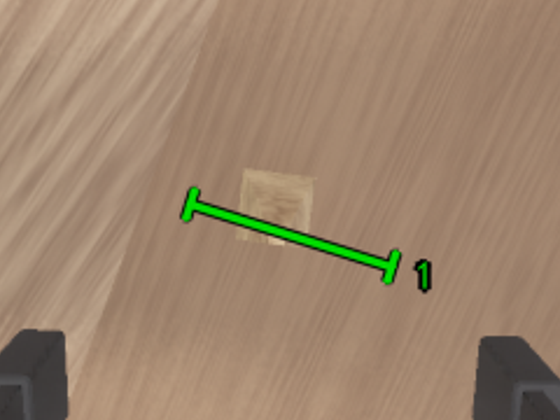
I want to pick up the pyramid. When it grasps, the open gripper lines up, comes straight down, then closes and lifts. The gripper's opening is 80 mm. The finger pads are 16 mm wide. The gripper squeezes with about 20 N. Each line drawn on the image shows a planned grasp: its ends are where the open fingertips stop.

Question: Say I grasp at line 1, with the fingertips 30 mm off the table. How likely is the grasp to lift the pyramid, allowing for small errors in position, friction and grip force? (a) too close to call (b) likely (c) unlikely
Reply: b
